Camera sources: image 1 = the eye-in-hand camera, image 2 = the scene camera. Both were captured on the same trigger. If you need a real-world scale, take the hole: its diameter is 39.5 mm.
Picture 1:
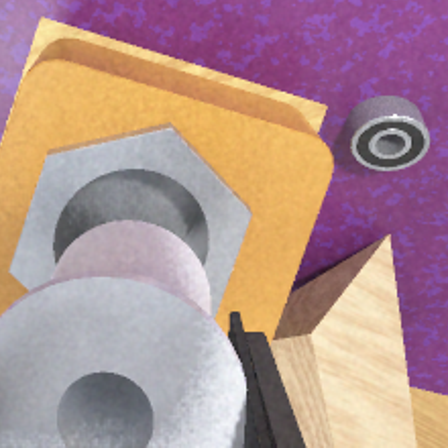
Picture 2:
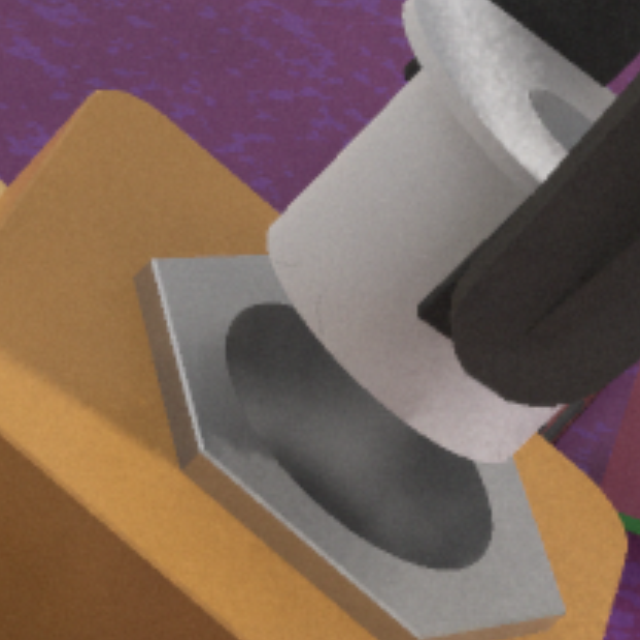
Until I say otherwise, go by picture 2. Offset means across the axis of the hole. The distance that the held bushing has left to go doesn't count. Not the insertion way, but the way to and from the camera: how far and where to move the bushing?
2.4 mm farther from the camera
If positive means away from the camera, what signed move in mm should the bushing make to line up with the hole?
+2.4 mm
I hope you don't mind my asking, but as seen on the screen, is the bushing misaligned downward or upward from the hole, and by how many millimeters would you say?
Upward, 5.1 mm
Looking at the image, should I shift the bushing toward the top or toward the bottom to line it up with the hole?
Shift it toward the bottom of the image.
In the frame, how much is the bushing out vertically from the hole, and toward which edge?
5.1 mm, toward the top edge
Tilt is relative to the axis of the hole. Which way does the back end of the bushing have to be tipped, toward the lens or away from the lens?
Toward the lens
